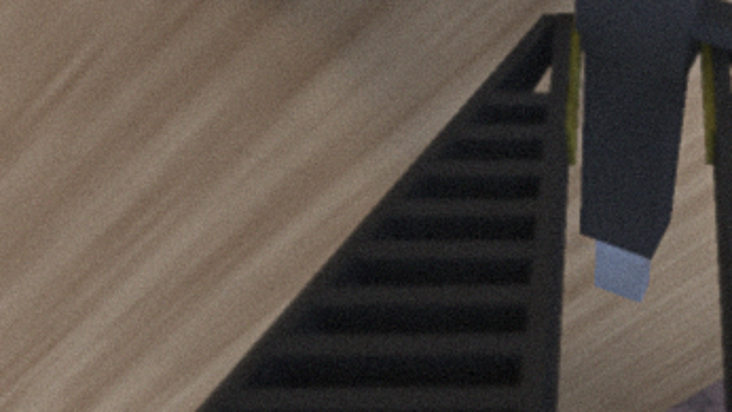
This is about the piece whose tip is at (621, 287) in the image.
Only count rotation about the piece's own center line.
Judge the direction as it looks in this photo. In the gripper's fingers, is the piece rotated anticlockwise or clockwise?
clockwise
